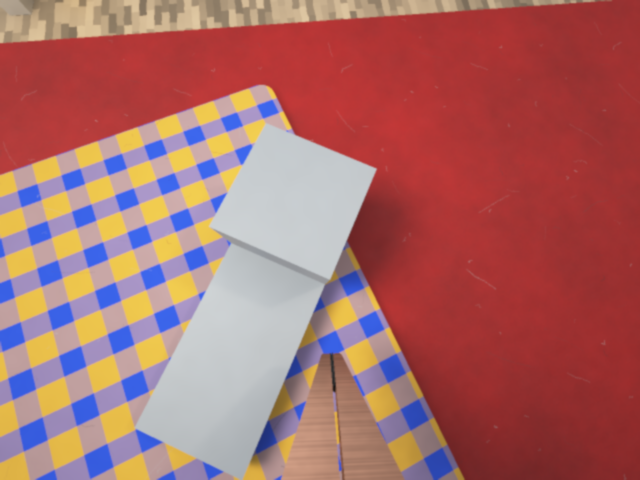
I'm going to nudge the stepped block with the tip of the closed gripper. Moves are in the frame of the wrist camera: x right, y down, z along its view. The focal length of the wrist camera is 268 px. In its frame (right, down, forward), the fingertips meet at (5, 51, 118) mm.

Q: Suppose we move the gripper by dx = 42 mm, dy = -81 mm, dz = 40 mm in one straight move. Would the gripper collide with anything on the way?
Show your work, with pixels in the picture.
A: Path of the gripper's tip: (331, 356) to (398, 189)
Height above the table: 41 mm to 22 mm
Nothing is in the way.
Answer: No.

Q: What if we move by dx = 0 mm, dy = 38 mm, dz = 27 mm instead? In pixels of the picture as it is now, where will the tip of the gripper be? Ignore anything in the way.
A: (329, 404)
